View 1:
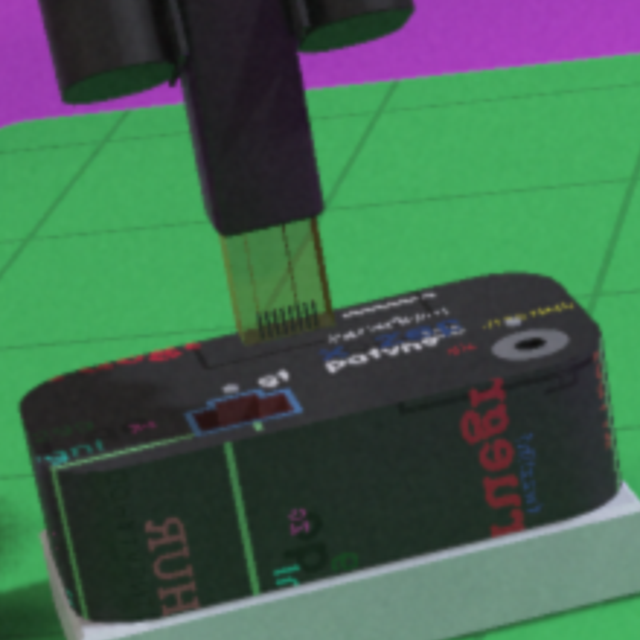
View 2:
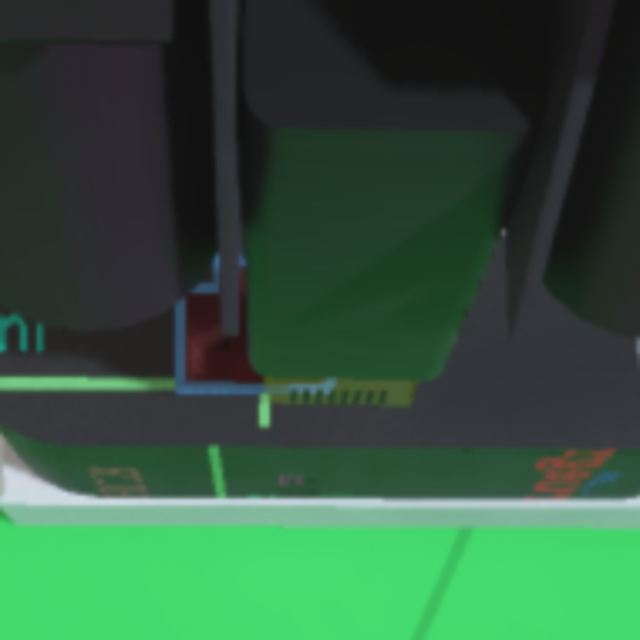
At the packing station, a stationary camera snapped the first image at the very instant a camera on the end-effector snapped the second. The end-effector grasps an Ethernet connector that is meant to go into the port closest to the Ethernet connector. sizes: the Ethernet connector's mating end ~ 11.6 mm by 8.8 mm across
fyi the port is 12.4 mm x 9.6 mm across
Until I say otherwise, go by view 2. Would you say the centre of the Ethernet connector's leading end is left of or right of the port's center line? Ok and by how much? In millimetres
6.9 mm right

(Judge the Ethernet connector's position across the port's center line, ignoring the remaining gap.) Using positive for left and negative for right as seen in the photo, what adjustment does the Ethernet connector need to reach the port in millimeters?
+6.9 mm

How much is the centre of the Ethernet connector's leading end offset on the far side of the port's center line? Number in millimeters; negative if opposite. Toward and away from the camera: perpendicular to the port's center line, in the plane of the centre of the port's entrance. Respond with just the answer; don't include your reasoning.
-4.9

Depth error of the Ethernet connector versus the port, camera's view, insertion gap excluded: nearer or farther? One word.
nearer

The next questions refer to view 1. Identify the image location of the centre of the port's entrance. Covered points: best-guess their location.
(243, 412)

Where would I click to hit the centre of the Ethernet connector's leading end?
(285, 328)

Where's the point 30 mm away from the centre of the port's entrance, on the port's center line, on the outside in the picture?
(200, 189)

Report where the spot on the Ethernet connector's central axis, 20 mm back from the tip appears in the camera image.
(258, 176)

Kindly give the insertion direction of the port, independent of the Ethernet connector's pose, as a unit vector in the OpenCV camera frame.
[0.17, 0.87, 0.46]

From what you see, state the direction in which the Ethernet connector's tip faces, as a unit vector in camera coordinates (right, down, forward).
[0.17, 0.87, 0.46]

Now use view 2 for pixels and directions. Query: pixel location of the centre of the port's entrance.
(255, 338)

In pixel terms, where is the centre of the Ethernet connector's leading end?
(337, 361)

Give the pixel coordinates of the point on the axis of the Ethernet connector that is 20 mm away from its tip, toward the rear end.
(354, 262)

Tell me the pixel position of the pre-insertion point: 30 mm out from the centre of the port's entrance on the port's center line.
(251, 183)

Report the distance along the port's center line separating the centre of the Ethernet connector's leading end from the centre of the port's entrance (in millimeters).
11.6

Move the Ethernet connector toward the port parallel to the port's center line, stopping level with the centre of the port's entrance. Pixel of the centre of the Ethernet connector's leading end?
(330, 402)

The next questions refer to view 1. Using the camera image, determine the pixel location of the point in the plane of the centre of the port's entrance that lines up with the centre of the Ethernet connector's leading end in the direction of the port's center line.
(301, 414)
